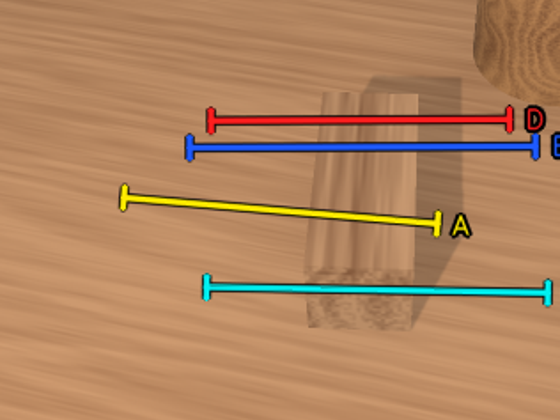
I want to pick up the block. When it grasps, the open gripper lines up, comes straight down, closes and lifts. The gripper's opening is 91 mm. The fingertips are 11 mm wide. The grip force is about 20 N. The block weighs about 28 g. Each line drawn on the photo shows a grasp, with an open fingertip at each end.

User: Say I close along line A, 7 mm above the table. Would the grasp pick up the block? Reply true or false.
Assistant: true
